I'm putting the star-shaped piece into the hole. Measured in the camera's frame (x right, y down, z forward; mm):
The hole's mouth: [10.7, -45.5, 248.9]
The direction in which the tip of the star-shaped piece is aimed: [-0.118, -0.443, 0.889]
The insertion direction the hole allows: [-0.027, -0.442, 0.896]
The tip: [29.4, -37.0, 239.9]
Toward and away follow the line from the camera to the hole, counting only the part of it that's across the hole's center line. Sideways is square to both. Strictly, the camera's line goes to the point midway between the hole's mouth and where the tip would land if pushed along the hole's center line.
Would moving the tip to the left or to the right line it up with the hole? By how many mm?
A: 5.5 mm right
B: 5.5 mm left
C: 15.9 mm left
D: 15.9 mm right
C
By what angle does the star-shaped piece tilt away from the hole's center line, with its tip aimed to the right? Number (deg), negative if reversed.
-5
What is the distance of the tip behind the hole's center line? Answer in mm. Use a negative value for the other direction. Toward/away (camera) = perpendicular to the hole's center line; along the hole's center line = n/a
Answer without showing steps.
+9.8
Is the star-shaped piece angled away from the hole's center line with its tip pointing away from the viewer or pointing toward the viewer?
toward
